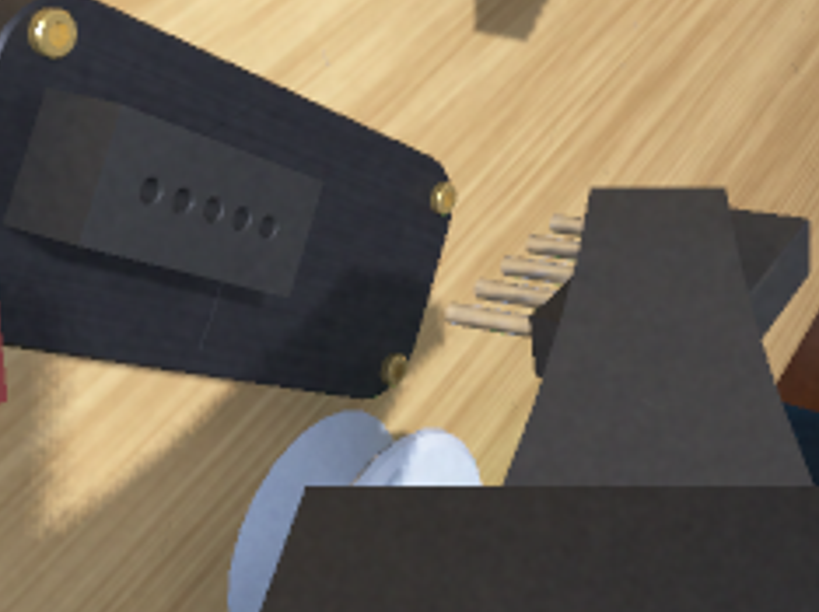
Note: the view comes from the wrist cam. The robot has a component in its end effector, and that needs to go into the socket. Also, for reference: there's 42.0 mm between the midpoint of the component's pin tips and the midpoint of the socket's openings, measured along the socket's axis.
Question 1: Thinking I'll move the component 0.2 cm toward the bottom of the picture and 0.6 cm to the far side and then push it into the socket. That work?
Not yet. Tilt the component's rear end 4° toward the bottom of the picture, pivoting on its leading end. Roll it 36° clockwise, as seen from its rear end. Then make that move, and guide it straight in.

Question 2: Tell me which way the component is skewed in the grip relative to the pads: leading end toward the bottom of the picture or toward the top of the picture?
down
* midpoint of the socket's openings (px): (213, 210)
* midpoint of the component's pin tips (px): (506, 265)
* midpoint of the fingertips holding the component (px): (658, 259)
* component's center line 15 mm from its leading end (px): (644, 288)
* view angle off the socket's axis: 49°
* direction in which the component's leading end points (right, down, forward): [-0.91, -0.13, 0.39]
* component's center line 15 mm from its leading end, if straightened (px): (641, 299)
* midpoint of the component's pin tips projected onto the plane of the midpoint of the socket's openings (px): (182, 184)
